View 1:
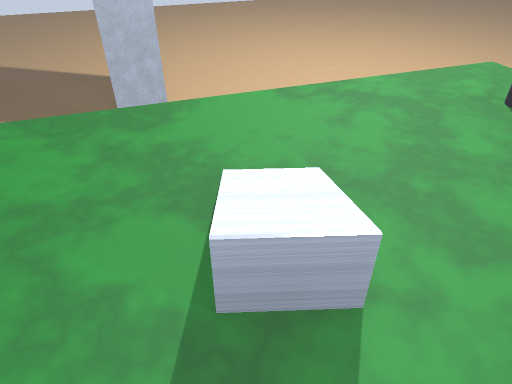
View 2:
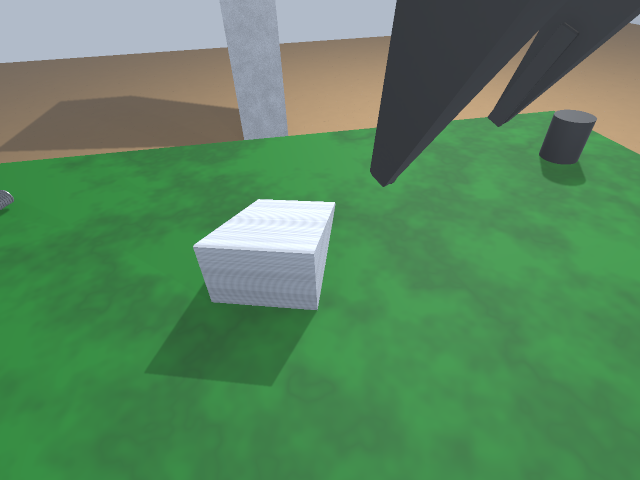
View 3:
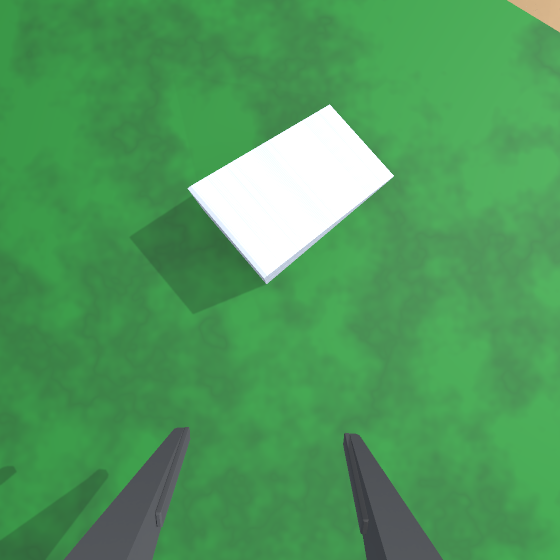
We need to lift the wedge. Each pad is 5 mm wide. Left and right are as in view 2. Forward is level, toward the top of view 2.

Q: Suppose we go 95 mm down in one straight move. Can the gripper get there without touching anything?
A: Yes
